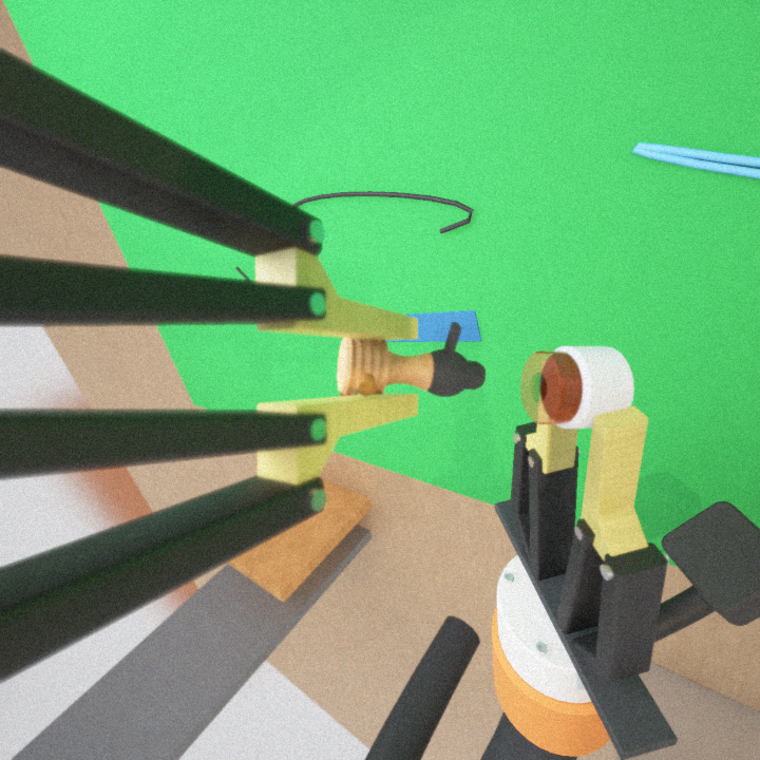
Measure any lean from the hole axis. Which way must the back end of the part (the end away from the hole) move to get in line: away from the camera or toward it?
Away from the camera
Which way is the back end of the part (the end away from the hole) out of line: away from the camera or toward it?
Toward it
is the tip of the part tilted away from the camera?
yes
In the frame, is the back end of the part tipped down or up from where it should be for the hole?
up
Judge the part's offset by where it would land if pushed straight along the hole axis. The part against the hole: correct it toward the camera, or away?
toward the camera
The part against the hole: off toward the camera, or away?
away
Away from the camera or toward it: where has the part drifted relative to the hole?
Away from it
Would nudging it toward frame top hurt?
Yes
